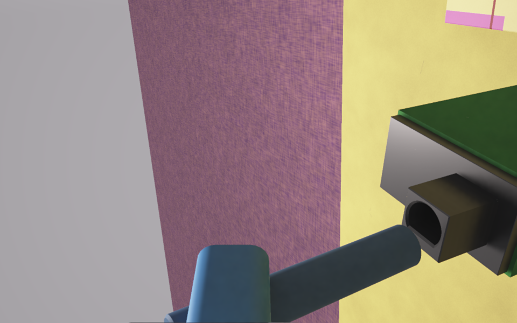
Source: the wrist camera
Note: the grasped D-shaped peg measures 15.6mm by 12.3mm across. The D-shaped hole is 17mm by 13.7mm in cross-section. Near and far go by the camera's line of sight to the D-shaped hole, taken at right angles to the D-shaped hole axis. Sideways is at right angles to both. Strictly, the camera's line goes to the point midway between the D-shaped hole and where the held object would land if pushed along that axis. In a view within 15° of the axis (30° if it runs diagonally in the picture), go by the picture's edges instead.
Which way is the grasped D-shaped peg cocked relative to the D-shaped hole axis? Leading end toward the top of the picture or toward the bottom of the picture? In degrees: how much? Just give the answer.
2.5 deg up
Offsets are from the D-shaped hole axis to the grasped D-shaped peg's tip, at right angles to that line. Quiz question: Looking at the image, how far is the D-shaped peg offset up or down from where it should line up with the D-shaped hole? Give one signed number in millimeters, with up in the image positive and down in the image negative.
-4.8 mm
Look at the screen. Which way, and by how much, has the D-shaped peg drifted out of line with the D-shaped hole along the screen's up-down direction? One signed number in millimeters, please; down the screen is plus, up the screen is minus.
+4.8 mm
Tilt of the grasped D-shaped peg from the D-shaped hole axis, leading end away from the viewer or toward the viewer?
Away
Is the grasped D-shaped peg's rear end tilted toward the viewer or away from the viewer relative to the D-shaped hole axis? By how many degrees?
2.4 deg toward
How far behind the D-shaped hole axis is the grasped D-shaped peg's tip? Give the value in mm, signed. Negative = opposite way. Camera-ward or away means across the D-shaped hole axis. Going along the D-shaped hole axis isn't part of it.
-2.7
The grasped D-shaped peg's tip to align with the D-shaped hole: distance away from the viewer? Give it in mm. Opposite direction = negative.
2.7
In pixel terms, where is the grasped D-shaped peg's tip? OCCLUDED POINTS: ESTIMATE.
[406, 244]
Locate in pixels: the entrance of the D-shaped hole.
[422, 224]
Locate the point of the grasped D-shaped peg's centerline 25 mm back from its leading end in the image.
[351, 267]
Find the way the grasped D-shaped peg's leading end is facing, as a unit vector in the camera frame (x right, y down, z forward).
[0.87, -0.23, 0.44]
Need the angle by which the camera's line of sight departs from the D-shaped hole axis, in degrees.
51.1
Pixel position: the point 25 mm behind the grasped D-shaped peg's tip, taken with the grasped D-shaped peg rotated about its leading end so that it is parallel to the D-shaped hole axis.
[348, 265]
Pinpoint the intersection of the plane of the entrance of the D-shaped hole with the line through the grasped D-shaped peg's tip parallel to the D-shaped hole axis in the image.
[432, 235]
